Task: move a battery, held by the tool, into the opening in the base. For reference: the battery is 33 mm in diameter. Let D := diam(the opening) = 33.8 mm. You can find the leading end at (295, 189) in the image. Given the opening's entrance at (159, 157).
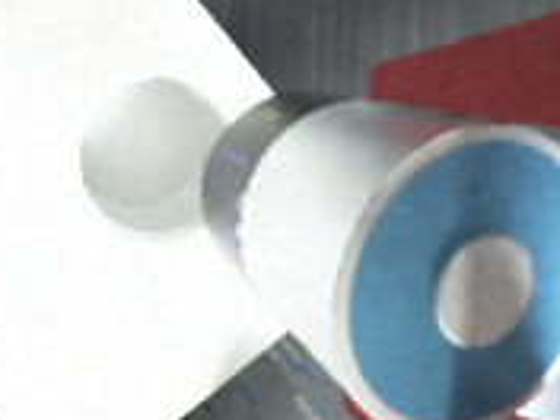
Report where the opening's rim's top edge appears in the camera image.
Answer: (160, 77)
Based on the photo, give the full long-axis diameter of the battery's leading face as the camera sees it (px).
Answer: 198 px
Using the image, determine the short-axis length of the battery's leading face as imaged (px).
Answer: 178 px
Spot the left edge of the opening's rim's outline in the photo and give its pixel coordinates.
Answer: (79, 158)
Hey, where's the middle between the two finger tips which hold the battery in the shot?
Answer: (372, 240)
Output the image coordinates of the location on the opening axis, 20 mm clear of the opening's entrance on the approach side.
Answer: (177, 173)
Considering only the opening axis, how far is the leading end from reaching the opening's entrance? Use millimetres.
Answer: Can't tell exactly from nearly end-on: about 37 to 55 mm. A side view would settle it.
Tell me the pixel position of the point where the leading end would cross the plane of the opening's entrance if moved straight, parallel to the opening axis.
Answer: (234, 154)
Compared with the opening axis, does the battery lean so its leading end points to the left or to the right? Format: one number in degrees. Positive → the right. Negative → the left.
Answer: 0
